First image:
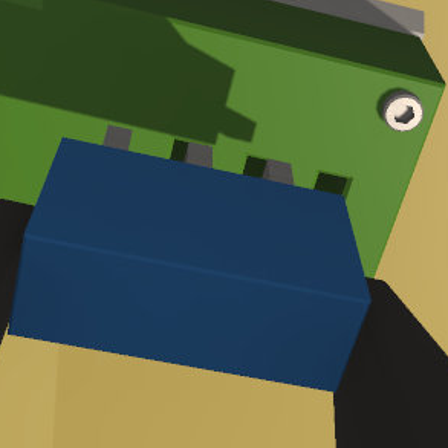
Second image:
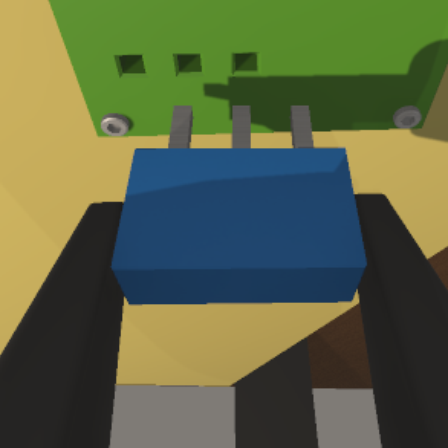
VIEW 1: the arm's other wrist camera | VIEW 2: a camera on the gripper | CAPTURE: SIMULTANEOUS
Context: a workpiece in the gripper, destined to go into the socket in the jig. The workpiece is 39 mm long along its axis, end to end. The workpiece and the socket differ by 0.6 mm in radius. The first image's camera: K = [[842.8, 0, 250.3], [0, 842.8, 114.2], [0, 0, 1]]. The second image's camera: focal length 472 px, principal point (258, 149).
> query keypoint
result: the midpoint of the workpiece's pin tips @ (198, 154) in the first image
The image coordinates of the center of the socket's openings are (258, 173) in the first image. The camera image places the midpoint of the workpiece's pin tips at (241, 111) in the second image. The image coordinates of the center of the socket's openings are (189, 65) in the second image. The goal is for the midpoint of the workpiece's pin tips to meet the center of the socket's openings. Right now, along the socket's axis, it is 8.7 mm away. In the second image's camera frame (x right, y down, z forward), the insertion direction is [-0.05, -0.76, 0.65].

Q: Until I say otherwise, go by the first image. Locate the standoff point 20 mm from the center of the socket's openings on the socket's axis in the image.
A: (259, 241)

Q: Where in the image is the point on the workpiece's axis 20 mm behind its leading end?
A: (194, 226)

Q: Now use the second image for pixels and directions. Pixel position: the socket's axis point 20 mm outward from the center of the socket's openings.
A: (184, 135)

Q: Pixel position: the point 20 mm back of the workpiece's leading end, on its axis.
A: (241, 189)

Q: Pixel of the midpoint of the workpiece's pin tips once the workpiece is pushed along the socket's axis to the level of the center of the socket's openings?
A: (240, 83)

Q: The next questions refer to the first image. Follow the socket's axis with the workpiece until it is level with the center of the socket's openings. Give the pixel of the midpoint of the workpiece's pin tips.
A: (201, 130)

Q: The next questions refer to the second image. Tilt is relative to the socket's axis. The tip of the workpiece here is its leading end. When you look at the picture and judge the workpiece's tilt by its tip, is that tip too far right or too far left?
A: The tip is too far right.

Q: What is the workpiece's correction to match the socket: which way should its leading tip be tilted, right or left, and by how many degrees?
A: Left, 2 degrees

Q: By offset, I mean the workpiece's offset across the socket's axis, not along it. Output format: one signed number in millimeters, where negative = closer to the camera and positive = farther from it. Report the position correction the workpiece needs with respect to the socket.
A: -5

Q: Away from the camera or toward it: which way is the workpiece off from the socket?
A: away
